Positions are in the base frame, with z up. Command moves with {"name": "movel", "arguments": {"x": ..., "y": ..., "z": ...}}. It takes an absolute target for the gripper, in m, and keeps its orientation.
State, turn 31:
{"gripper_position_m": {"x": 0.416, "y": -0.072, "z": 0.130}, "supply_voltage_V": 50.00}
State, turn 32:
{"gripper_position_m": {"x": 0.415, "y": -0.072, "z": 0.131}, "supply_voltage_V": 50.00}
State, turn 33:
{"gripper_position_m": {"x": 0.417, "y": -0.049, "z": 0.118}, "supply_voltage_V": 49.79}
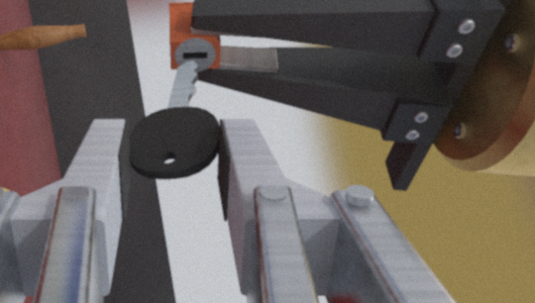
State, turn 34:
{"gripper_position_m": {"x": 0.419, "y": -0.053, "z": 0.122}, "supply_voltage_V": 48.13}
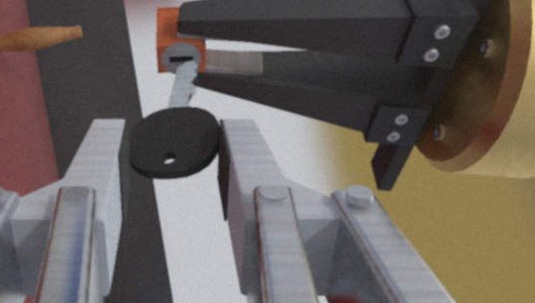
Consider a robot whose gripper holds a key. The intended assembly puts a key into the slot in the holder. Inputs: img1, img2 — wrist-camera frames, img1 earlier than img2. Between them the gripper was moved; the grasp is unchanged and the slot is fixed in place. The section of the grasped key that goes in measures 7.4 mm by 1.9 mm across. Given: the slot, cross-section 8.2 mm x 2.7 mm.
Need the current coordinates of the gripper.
{"x": 0.419, "y": -0.053, "z": 0.122}
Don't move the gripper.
{"name": "movel", "arguments": {"x": 0.419, "y": -0.053, "z": 0.122}}
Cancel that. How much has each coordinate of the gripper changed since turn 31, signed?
{"x": 0.003, "y": 0.019, "z": -0.008}
